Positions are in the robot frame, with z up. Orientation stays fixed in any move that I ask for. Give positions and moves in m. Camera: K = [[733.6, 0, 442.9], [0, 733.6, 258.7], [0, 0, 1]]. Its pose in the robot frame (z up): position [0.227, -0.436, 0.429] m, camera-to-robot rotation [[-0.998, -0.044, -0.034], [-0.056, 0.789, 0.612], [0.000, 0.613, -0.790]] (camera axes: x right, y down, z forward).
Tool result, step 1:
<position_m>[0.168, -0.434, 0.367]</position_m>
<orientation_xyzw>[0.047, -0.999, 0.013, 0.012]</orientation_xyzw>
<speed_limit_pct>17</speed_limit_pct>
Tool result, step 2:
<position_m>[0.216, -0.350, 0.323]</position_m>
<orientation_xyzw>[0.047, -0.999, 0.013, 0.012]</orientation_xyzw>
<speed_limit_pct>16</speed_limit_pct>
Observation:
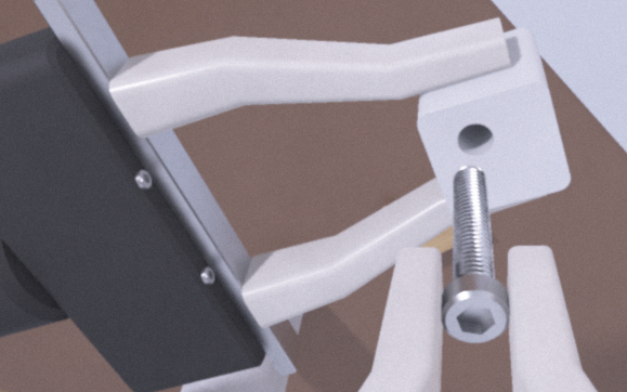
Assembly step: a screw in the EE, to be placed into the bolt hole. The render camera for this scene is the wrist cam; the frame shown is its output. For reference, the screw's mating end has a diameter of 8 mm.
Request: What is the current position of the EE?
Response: [0.216, -0.350, 0.323]
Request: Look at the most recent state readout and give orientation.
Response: [0.047, -0.999, 0.013, 0.012]
